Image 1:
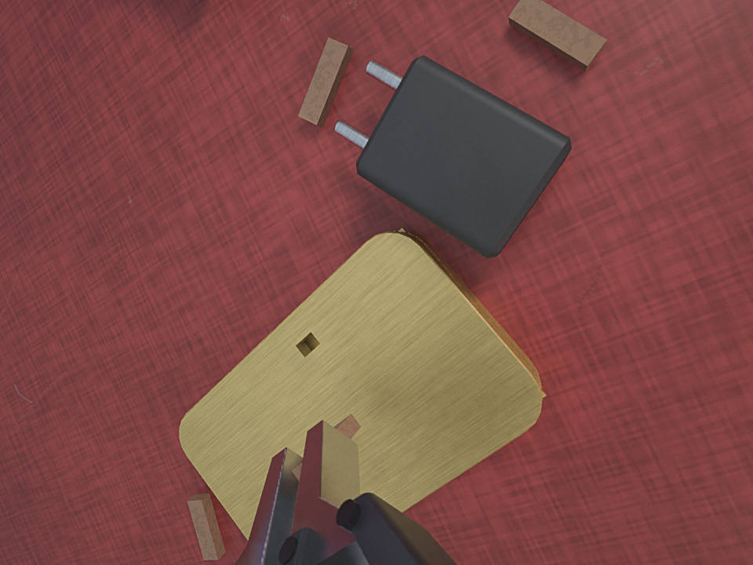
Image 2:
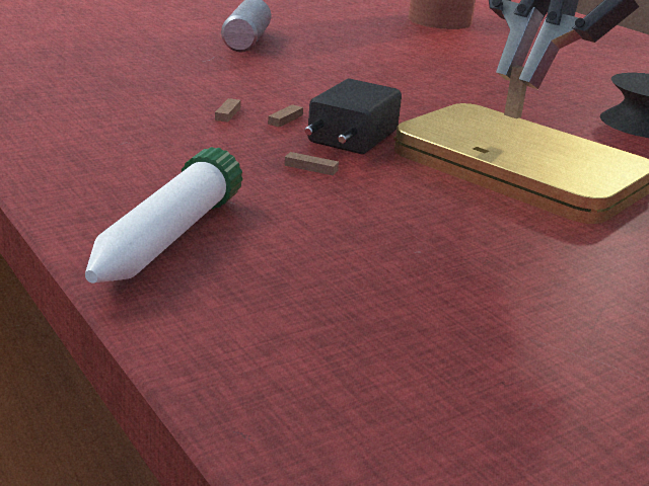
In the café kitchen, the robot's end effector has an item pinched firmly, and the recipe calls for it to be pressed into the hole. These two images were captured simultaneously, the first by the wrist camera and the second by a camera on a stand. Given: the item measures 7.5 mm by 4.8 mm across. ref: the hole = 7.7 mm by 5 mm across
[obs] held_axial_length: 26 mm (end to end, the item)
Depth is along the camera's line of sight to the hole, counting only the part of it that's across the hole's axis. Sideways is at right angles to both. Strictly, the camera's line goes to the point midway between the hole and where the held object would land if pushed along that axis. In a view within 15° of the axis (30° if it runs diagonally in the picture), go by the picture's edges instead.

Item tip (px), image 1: (347, 426)
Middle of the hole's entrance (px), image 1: (307, 344)
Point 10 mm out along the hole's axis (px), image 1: (292, 352)
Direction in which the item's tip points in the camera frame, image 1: [0.32, -0.12, 0.94]
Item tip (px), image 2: (512, 116)
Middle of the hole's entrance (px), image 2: (480, 149)
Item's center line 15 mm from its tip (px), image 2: (517, 88)
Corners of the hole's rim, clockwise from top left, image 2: (471, 148), (477, 146), (490, 151), (484, 153)
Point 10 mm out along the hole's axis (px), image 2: (483, 131)
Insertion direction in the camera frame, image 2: [-0.08, 0.88, 0.46]
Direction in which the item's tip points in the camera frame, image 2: [-0.08, 0.88, 0.46]
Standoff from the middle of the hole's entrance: 12.0 mm
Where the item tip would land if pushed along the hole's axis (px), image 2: (508, 137)
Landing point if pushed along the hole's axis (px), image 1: (361, 411)
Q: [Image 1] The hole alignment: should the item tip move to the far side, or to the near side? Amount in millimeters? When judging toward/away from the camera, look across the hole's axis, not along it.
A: 1.1 mm to the far side
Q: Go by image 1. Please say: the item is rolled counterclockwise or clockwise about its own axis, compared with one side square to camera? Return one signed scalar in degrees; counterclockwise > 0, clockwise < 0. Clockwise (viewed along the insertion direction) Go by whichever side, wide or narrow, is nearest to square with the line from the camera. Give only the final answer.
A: -10
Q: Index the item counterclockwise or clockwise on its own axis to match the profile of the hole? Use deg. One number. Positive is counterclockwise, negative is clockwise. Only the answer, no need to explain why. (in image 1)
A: 2
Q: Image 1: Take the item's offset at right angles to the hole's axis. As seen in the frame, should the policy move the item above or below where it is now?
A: Above
